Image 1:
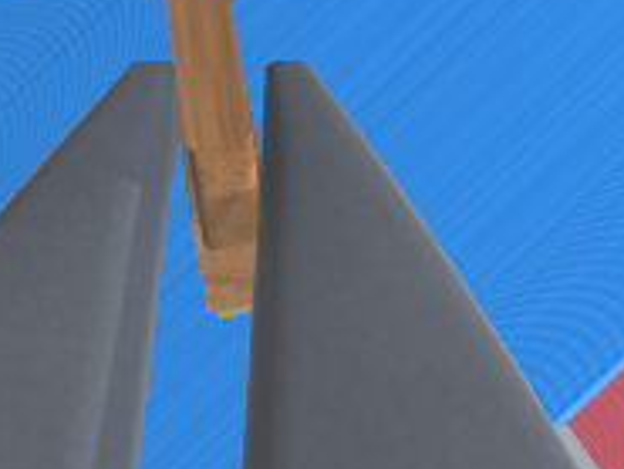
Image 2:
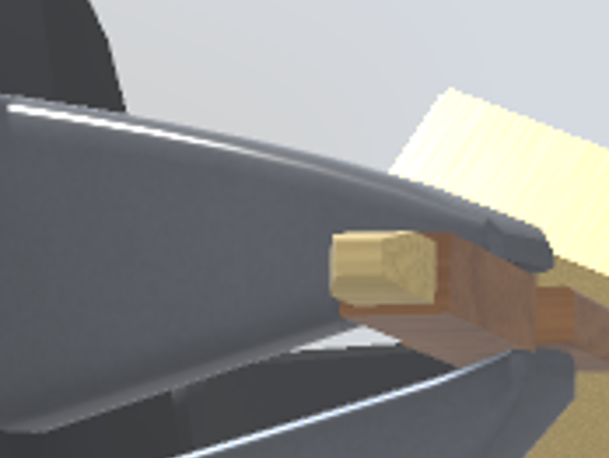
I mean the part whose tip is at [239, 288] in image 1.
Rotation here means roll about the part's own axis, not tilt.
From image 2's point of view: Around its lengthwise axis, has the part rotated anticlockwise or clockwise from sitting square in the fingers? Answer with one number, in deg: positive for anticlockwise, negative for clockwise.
-12
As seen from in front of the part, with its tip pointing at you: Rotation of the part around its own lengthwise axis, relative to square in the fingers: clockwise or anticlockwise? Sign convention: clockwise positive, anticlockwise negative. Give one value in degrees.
12
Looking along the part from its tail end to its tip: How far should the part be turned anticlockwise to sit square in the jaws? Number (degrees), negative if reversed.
-12
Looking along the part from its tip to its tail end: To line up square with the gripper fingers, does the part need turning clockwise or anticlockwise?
Anticlockwise
